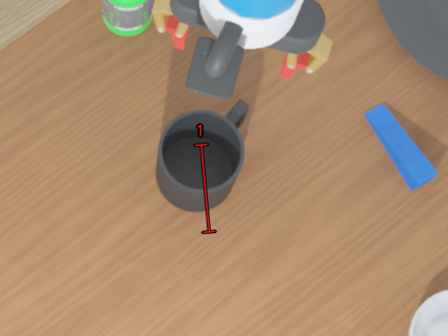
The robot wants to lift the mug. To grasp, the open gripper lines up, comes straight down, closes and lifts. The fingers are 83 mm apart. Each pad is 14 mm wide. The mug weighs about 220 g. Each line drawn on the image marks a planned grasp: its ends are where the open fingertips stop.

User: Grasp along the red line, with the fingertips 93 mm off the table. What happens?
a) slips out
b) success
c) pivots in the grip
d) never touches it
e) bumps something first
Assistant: d
